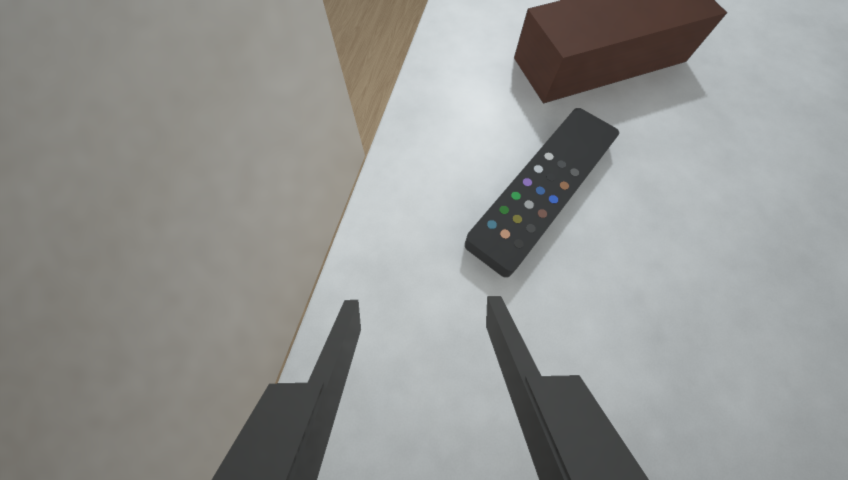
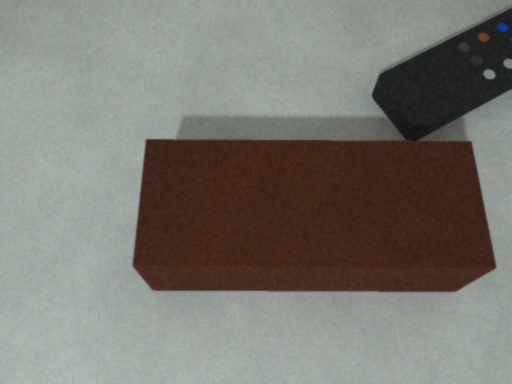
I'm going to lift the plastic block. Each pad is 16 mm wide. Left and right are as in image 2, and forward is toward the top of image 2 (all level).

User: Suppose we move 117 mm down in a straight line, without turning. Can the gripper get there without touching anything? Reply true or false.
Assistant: false
